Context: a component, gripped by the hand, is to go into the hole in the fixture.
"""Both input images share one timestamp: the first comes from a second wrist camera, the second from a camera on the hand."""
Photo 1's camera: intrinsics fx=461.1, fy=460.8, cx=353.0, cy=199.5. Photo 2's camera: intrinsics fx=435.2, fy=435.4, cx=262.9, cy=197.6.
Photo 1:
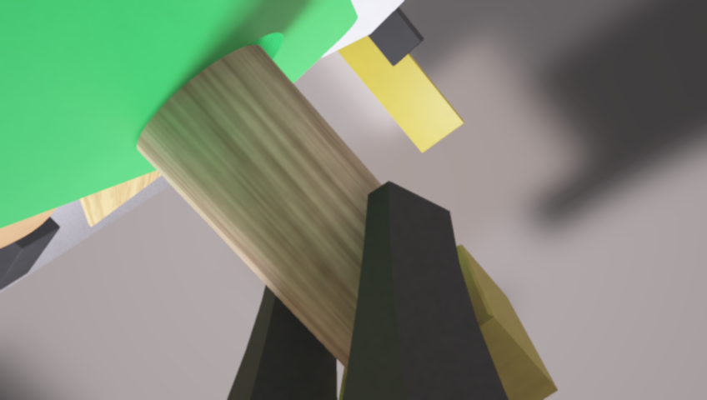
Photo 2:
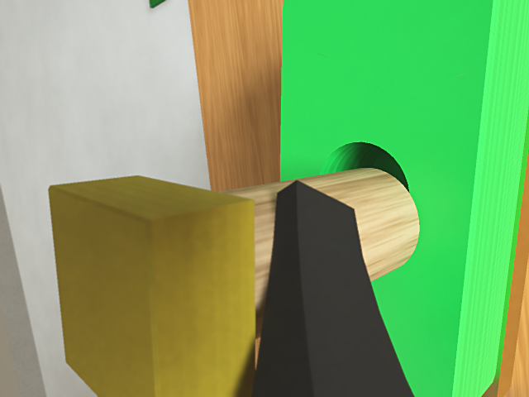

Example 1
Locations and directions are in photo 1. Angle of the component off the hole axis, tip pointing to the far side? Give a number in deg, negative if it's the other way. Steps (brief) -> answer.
If it were straight, the component would be seen about 77° from end-on
It's seen about 77° from end-on
Its rear end leans 77 - 77 = 0°
Final answer: 0

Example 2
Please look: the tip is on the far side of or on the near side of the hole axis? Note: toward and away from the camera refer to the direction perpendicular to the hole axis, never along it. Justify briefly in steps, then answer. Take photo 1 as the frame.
Photo 1: tip at (202, 100), hole at (226, 85)
Photo 2: tip at (368, 221), hole at (359, 196)
Let g be the gap along the axis, d the offset away from photo 1's camera, and s the offset to the right in photo 1
s ≈ -4.6 mm
In photo 1 it looks -0.7 mm out along the axis: 0.98 g + 0.21 d + 0.01 s = -0.7
In photo 2 it looks 6.5 mm across the axis (down is positive): -0.81 d - 0.59 s = 6.5
Solving: g = 0.3 mm, d = -4.7 mm
Final answer: Near side

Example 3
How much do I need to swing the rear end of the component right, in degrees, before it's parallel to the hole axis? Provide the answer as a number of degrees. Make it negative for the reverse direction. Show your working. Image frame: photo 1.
Tip at (202, 100)
30 mm back along its center line: (322, 231)
If it were straight, that would be at (321, 232)
The difference has a component of 1.1 px right
At about 5.71 px/mm, that's 1.1 / 5.71 = 0.2 mm
Its rear end leans asin(0.2 / 30) = 0° that way
Final answer: 0

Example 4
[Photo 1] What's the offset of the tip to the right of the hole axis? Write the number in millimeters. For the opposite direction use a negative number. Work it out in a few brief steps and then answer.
Tip at (202, 100), hole at (226, 85)
Gap along the axis ≈ 0.3 mm
Pushed straight in, it lands at (201, 98)
Its miss has a component of 27.0 px left
Scale that way ≈ 5.81 px/mm
Offset = 27.0 / 5.81 = 4.6 mm
Final answer: -4.6
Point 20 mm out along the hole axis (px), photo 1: (301, 170)
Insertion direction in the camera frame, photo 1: [-0.65, -0.74, -0.14]
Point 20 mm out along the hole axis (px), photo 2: (308, 208)
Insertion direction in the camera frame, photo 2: [0.71, -0.14, 0.69]
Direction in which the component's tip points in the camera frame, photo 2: [0.72, -0.14, 0.68]
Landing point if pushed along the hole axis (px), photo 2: (369, 220)
